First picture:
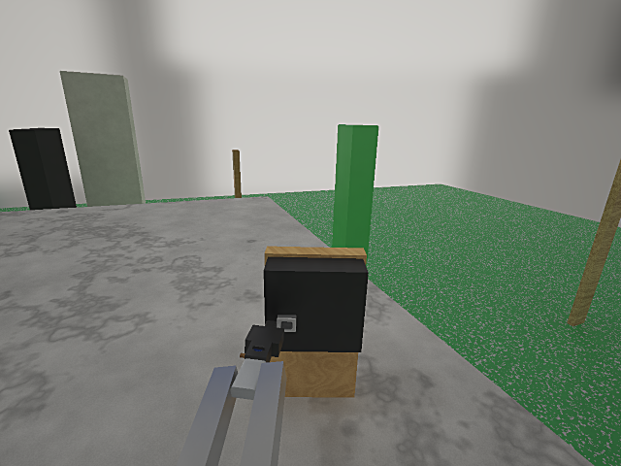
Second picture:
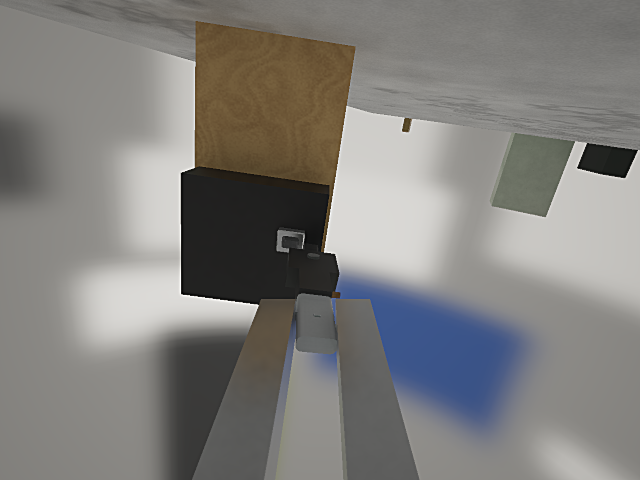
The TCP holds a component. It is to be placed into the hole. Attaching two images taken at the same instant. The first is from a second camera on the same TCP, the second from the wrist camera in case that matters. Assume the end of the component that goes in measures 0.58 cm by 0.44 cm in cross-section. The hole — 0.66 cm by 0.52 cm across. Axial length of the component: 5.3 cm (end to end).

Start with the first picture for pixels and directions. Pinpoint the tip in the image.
(271, 324)

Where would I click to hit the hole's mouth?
(286, 325)

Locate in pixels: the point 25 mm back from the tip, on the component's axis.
(260, 351)

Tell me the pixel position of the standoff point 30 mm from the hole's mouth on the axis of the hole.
(282, 363)

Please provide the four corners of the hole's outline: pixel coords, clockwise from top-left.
(280, 321), (292, 321), (292, 329), (280, 329)

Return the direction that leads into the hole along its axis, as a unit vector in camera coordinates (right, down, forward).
[-0.01, -0.32, 0.95]

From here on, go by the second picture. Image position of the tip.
(309, 248)

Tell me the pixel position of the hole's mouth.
(290, 242)

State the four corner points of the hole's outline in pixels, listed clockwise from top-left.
(282, 235), (299, 237), (297, 249), (281, 247)

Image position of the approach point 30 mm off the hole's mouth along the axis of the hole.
(278, 276)

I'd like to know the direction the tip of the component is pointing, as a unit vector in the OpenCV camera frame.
[-0.07, -0.42, 0.90]

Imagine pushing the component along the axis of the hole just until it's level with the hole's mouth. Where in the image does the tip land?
(310, 248)

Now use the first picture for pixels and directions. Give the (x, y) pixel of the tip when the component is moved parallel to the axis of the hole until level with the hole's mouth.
(272, 323)

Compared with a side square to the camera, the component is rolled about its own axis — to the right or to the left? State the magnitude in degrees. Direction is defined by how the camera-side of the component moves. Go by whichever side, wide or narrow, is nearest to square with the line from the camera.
18° left

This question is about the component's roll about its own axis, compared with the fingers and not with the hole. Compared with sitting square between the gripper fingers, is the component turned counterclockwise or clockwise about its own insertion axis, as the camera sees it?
Clockwise

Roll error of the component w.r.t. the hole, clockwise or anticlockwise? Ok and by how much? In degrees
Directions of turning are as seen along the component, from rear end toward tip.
3° clockwise

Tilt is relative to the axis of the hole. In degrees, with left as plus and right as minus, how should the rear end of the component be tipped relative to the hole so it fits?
-6°

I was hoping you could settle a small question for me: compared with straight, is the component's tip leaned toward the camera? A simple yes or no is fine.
No

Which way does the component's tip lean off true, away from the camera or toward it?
Away
